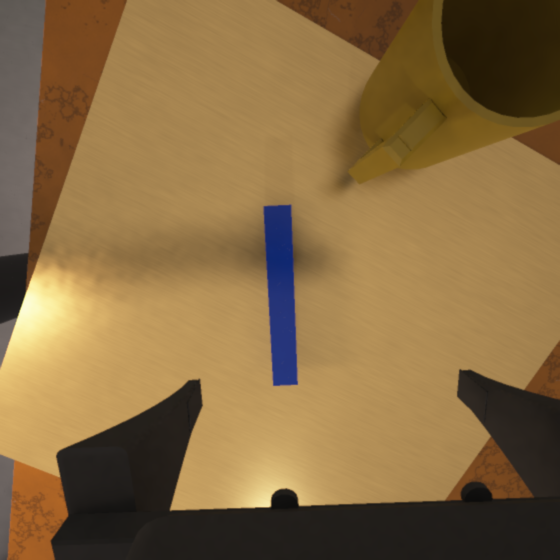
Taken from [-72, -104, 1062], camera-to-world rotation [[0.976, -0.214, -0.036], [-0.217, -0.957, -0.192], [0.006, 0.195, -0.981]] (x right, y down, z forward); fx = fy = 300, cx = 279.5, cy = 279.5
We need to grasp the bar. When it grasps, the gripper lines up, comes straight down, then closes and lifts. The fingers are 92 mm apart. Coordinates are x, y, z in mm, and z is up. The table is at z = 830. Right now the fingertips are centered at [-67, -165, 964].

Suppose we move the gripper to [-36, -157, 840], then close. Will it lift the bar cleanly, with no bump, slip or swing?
No.
